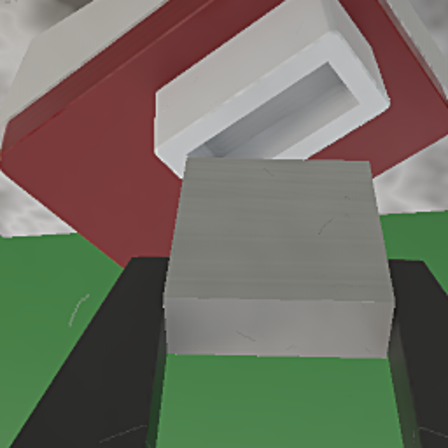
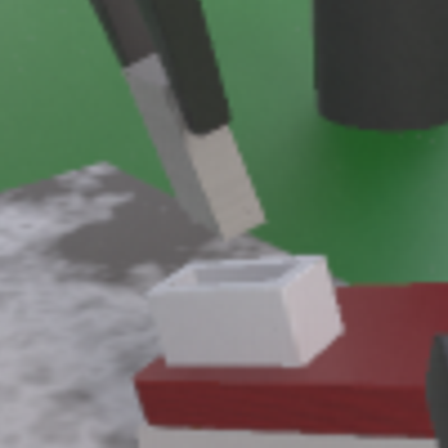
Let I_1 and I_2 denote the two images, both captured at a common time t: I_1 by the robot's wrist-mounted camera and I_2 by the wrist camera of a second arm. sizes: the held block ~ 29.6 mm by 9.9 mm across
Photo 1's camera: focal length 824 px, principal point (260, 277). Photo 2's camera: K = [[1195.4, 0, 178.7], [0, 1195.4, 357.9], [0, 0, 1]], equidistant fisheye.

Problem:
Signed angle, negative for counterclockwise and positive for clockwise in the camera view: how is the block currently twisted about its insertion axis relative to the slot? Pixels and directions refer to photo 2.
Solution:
36.9°
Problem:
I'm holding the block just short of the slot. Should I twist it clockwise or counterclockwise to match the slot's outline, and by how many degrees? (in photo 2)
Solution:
Counterclockwise, 36.9 degrees.
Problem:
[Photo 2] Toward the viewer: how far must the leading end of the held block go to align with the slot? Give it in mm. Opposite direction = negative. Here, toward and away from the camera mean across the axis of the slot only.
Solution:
0
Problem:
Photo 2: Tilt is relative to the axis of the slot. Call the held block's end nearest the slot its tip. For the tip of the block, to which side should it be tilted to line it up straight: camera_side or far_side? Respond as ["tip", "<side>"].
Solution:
["tip", "camera_side"]
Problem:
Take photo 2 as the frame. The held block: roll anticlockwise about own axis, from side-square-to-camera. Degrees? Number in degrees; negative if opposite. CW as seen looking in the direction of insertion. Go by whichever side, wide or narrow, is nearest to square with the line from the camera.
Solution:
13.1
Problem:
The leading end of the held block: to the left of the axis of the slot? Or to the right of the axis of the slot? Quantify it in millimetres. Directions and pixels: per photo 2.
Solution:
right, 1 mm
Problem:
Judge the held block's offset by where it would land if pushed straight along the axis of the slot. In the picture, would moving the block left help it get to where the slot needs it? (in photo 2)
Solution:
Yes
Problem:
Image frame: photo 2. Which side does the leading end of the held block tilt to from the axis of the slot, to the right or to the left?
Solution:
right
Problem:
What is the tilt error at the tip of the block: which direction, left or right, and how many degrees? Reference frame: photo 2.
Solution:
Right, 6.2°
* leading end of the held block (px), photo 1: (277, 185)
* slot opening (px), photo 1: (271, 129)
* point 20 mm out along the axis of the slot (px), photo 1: (283, 203)
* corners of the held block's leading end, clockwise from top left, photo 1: (186, 157), (369, 161), (363, 212), (188, 208)
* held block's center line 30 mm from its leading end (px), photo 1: (277, 300)
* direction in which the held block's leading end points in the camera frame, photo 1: [0.01, -0.61, 0.79]
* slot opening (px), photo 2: (232, 274)
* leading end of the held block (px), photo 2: (221, 214)
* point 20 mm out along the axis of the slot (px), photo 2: (209, 190)
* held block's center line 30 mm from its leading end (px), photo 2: (171, 92)
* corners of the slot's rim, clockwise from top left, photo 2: (167, 285), (193, 268), (301, 262), (276, 280)
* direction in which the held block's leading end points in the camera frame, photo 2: [0.37, 0.82, 0.45]
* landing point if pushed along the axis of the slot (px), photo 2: (238, 272)
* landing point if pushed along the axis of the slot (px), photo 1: (269, 135)
